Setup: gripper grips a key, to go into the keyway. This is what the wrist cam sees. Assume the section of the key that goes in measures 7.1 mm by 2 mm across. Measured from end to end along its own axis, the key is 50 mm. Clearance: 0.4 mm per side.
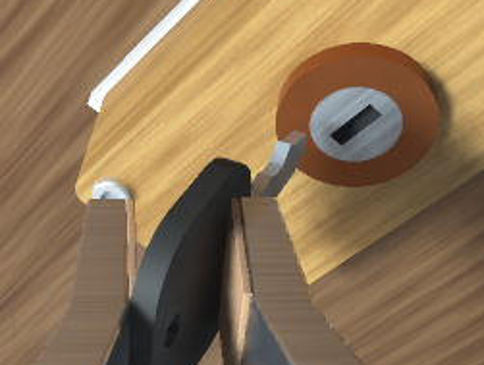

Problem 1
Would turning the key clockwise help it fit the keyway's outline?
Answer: Yes.

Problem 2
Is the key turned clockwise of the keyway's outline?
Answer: No.

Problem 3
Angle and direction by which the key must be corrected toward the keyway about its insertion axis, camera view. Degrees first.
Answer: 38.4° clockwise

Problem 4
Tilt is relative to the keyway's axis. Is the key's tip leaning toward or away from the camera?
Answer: It's leaning away from the camera.

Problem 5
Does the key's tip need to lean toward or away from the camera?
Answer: It needs to lean toward the camera.

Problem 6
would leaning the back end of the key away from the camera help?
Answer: yes

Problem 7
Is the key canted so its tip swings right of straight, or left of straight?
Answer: Right

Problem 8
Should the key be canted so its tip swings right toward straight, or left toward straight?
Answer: Left

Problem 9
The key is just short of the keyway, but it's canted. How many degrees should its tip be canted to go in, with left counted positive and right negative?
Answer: +17.8°

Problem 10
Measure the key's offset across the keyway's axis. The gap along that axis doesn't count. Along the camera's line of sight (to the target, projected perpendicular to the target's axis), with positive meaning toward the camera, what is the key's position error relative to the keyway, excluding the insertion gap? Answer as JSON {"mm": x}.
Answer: {"mm": 2.6}

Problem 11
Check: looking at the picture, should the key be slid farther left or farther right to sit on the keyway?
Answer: Farther right
